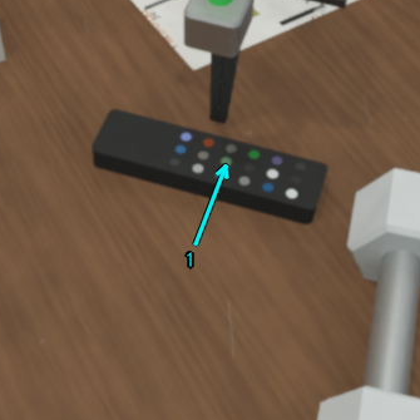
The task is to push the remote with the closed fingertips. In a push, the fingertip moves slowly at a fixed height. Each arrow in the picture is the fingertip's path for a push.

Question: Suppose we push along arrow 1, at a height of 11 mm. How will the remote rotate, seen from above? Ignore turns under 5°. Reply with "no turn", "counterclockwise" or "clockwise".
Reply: counterclockwise
